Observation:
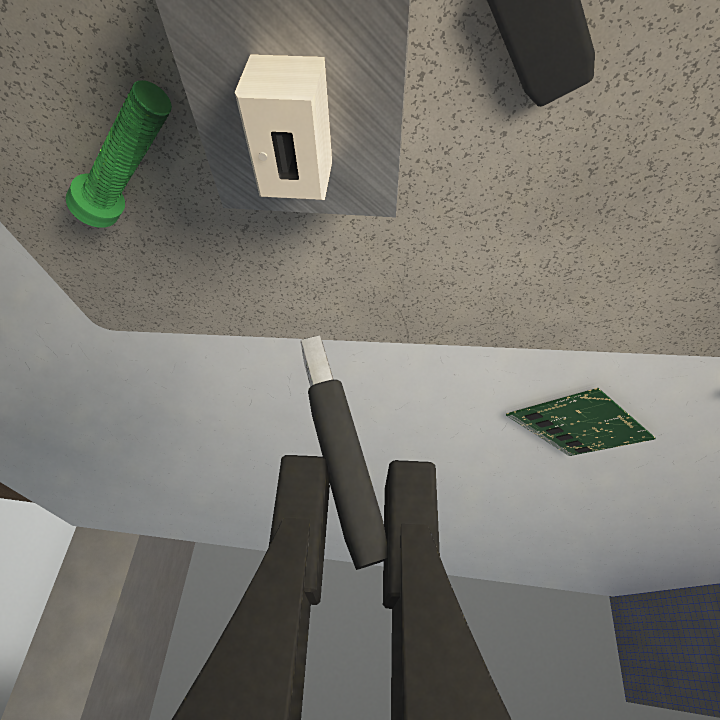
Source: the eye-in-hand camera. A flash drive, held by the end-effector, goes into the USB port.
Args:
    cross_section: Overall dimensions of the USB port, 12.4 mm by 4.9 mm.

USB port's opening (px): [285, 157]
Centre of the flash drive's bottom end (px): [311, 349]
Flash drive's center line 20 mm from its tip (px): [334, 432]
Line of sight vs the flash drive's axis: 63°
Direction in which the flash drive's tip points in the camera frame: [-0.28, -0.87, 0.41]
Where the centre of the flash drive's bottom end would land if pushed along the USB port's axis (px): [332, 229]
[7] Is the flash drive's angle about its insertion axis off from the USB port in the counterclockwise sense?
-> No.
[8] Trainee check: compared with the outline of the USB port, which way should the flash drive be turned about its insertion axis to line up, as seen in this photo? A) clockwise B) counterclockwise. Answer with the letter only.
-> B
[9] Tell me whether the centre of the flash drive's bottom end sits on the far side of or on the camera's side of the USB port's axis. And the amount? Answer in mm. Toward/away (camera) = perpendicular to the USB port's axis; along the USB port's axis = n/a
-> 17.8 mm to the far side
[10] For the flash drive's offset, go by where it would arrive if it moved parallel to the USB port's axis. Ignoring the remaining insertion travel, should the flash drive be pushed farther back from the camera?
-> No.
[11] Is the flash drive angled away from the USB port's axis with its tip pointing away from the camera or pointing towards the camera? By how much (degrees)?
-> 0°
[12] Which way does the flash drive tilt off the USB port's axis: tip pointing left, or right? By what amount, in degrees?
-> 23° left
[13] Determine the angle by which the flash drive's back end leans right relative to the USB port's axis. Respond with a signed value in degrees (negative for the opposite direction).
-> 23
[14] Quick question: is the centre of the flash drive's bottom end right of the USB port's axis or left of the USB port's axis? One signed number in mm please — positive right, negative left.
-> 15.0
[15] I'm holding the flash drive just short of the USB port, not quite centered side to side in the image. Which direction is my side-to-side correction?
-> Leftward.
